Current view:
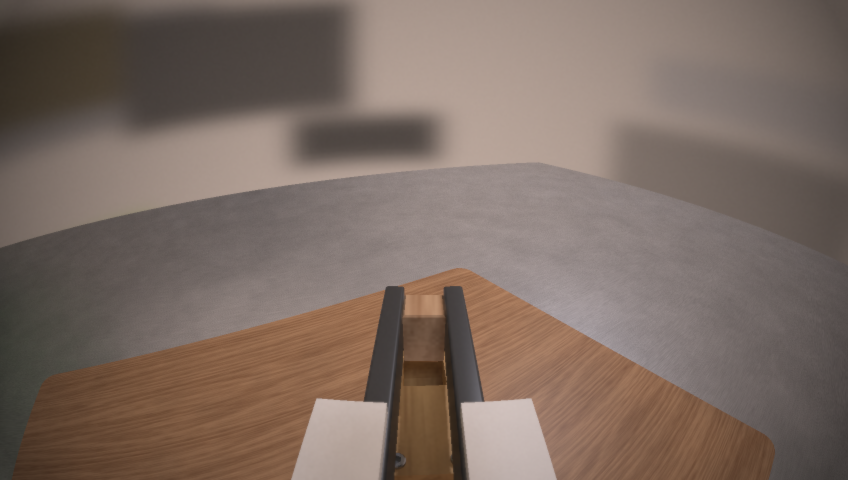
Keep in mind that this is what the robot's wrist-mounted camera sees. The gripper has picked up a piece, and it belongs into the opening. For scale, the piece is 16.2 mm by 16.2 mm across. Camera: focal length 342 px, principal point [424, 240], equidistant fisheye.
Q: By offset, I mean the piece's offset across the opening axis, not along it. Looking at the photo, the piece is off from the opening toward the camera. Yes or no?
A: No
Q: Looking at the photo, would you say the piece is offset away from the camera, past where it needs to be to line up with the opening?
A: Yes
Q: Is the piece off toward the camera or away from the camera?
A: away from the camera
